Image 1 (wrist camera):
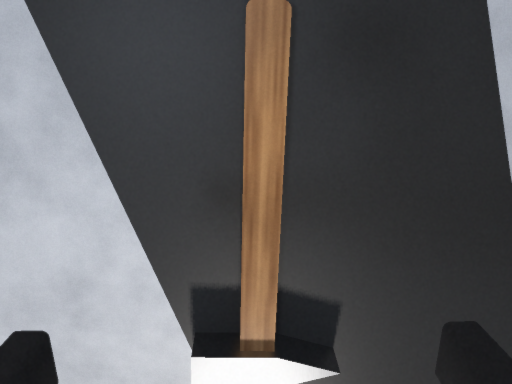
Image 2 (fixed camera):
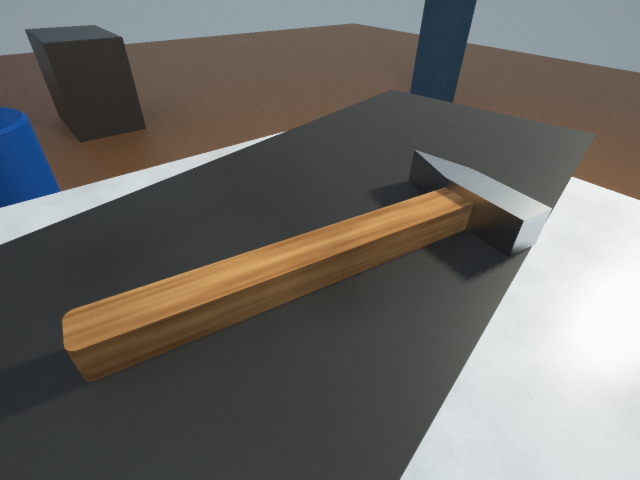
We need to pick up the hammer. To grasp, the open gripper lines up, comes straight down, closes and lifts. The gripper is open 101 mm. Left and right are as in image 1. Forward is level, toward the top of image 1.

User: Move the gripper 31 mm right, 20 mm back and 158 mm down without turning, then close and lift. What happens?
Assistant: It swings in the fingers, since they grip too far from its center of mass.

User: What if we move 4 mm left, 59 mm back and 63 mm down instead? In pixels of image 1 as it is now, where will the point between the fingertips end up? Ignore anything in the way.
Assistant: (238, 365)

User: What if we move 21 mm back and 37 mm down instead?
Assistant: (247, 329)
